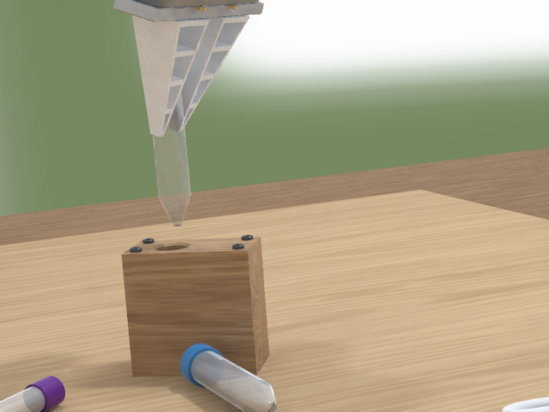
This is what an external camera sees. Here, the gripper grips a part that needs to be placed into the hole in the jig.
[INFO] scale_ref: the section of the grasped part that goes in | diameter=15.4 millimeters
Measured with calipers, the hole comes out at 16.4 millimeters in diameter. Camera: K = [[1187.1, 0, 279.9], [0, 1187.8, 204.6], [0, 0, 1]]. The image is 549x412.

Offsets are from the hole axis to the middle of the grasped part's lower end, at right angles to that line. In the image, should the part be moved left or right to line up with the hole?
Left
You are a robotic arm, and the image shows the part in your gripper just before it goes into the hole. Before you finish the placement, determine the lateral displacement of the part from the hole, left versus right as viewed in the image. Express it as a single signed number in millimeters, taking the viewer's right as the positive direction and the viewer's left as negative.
+3.7 mm
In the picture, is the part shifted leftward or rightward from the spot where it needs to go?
It's shifted rightward.
